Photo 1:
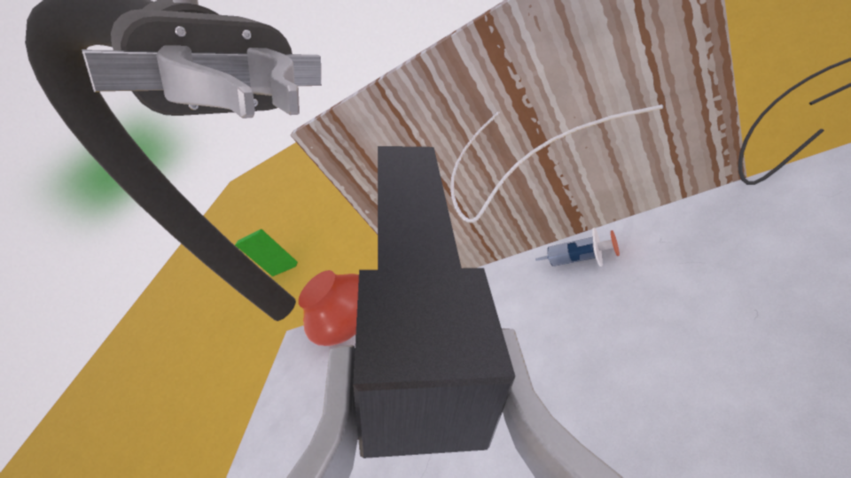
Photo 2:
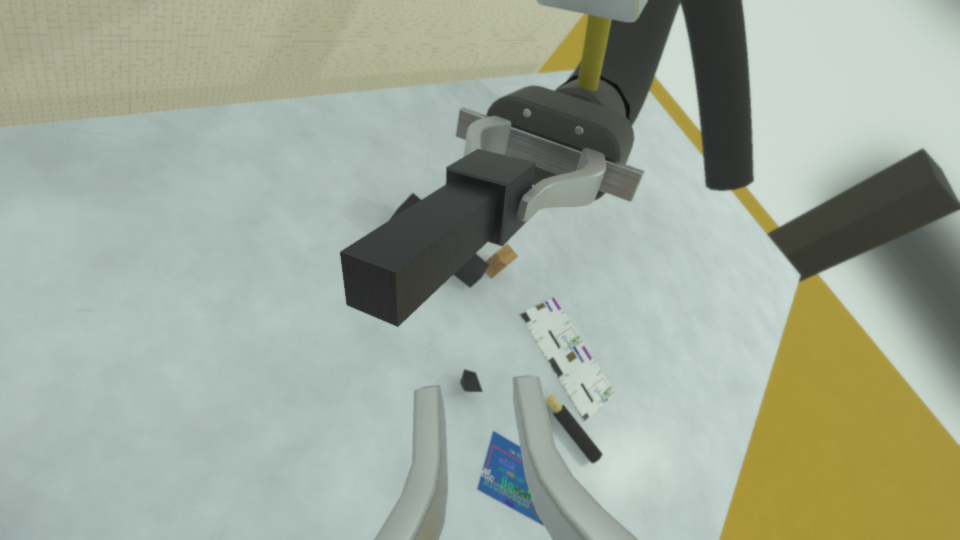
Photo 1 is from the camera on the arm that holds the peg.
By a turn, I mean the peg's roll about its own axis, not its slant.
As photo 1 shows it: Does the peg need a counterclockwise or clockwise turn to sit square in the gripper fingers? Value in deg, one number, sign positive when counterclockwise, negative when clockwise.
+7
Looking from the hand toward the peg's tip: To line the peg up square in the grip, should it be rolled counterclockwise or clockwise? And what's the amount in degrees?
7 degrees counterclockwise
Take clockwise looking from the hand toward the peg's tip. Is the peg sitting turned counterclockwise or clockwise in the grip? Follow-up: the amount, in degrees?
7 degrees clockwise
